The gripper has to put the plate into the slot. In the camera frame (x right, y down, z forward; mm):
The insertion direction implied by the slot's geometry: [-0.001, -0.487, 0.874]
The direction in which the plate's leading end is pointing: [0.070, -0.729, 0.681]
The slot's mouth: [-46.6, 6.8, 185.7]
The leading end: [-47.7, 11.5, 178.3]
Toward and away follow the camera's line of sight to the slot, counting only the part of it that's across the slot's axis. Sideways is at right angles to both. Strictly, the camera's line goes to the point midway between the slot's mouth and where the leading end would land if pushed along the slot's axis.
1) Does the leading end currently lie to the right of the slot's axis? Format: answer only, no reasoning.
No

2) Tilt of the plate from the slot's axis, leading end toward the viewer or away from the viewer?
Toward

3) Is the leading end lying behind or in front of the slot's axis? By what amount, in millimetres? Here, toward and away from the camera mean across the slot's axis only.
0.9 mm behind
